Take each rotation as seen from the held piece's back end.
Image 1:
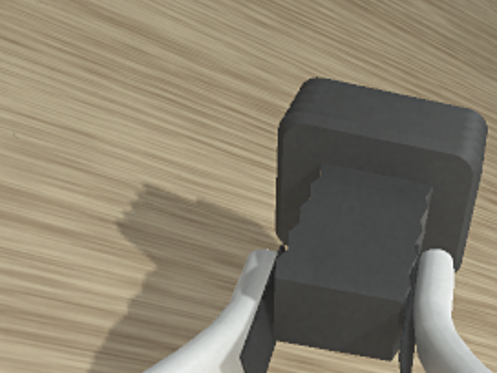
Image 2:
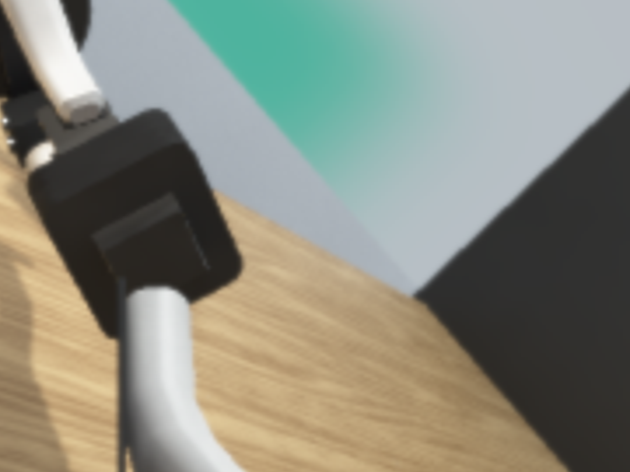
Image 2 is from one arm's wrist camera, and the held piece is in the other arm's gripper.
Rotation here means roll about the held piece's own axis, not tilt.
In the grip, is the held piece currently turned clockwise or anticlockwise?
clockwise
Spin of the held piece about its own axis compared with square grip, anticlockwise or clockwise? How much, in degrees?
clockwise, 12.0°
